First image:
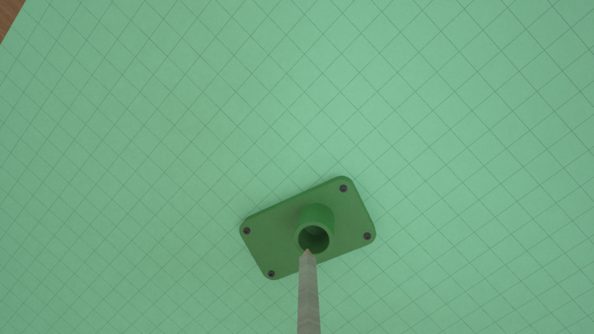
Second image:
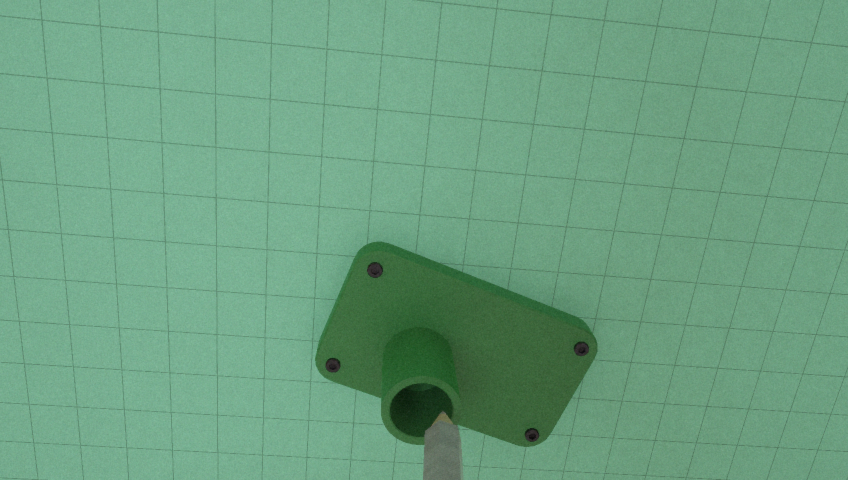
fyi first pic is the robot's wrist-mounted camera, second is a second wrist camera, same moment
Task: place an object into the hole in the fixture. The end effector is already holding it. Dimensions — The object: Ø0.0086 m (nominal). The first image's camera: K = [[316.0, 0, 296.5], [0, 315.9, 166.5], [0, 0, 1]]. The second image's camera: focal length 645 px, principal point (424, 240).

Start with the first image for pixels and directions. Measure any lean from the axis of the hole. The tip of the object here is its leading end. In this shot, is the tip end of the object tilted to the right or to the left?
It's tilted to the left.
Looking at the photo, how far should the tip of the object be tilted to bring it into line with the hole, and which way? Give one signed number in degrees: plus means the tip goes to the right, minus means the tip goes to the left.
6.3°
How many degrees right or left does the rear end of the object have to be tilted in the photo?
6.3° left.
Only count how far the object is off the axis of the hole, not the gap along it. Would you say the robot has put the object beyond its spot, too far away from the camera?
Yes
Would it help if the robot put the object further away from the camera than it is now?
No
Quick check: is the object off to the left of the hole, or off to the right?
It's off to the left.
